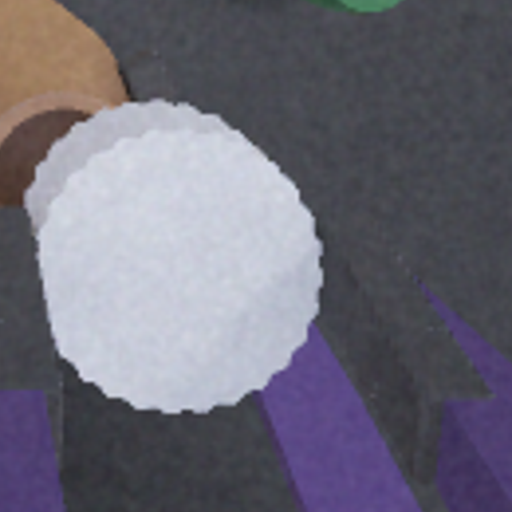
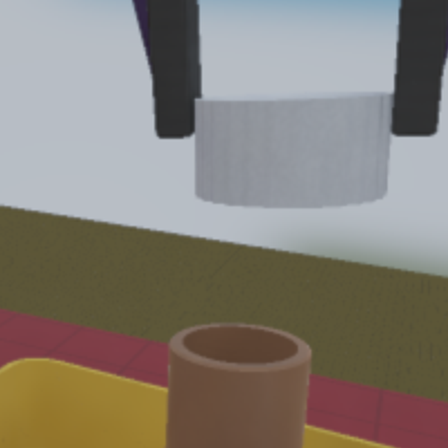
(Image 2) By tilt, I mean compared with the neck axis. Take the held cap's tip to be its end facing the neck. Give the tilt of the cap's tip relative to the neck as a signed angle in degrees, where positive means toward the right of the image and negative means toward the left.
+2°
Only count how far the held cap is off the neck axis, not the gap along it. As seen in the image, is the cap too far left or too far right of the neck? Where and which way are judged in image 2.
Too far right
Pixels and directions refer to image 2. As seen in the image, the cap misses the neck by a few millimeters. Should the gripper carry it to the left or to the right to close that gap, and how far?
To the left, 5.6 mm
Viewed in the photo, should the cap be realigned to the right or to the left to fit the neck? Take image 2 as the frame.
Left
